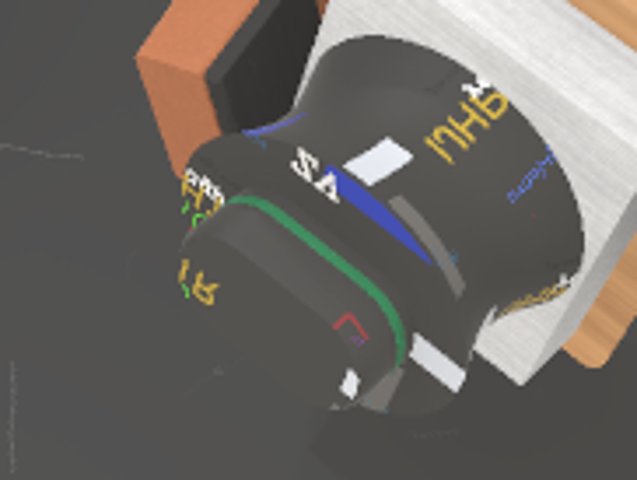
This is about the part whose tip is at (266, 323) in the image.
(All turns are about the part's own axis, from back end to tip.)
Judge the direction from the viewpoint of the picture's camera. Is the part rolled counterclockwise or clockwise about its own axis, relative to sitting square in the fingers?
clockwise
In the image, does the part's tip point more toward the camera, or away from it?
toward
